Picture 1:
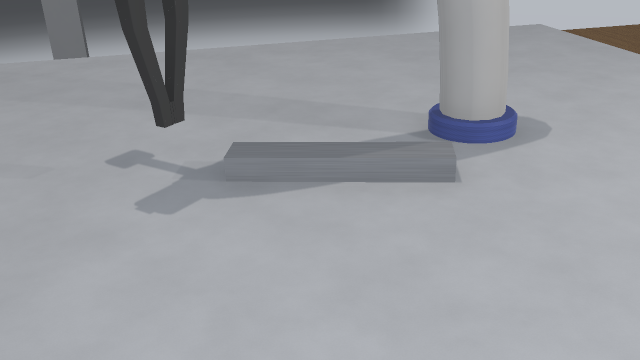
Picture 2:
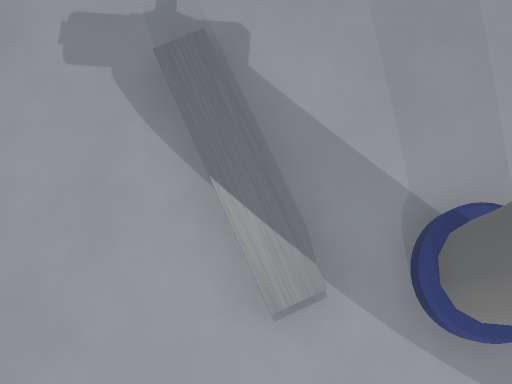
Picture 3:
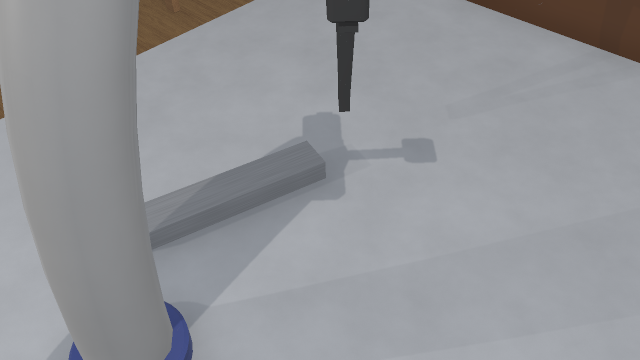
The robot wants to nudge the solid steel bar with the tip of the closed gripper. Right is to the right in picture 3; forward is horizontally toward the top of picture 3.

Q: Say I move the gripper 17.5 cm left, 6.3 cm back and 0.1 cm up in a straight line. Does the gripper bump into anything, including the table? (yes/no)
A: no
